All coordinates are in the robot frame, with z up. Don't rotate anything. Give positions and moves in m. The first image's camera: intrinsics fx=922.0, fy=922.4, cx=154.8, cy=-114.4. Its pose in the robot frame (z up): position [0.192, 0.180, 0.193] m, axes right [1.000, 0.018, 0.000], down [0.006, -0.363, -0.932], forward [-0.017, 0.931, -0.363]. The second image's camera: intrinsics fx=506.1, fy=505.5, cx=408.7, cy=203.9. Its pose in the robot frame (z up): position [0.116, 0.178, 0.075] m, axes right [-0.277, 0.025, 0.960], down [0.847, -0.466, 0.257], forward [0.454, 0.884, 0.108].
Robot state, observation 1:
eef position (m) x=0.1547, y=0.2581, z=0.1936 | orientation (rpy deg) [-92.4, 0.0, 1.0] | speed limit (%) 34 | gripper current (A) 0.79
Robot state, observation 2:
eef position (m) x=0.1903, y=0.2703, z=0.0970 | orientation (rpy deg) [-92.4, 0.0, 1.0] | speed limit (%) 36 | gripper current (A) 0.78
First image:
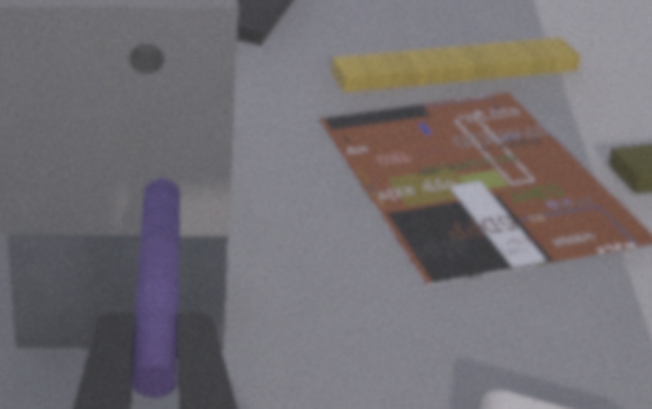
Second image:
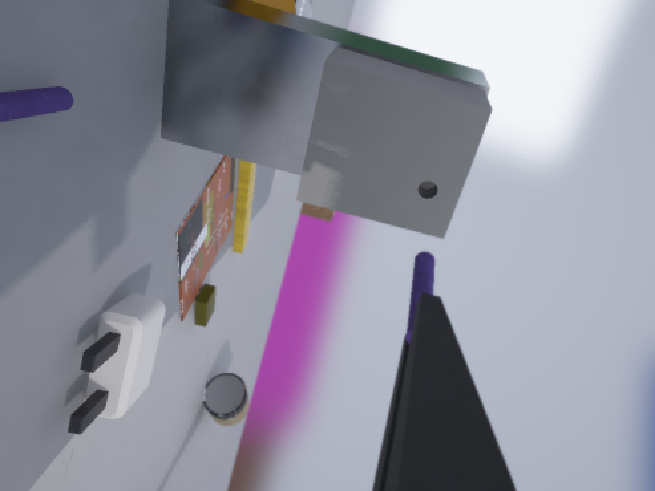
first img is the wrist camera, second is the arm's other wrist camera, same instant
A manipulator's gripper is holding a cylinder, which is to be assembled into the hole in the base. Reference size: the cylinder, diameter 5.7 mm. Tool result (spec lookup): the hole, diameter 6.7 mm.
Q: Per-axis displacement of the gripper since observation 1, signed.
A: x=0.0356, y=0.0122, z=-0.0966

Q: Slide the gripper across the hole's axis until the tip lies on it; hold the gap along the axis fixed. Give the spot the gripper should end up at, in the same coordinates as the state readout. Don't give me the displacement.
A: x=0.1870, y=0.2703, z=0.0972

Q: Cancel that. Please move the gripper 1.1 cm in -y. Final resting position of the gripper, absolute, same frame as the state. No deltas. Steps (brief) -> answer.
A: Now at x=0.1903, y=0.2703, z=0.0970
Move by x=0.0000, y=-0.0110, z=0.0000
x: 0.1903 + 0.0000 = 0.1903
y: 0.2703 - 0.0110 = 0.2593
z: 0.0970 + 0.0000 = 0.0970
Answer: x=0.1903, y=0.2593, z=0.0970
